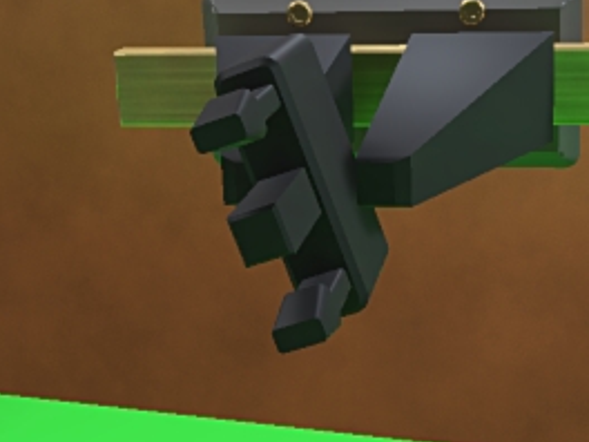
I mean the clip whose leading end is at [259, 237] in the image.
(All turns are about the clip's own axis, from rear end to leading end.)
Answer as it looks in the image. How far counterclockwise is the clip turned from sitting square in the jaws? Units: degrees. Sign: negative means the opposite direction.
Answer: 18
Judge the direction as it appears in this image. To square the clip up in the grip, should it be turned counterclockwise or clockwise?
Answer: clockwise
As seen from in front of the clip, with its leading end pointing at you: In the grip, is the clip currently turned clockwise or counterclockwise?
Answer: counterclockwise
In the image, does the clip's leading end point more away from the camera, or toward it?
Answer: toward
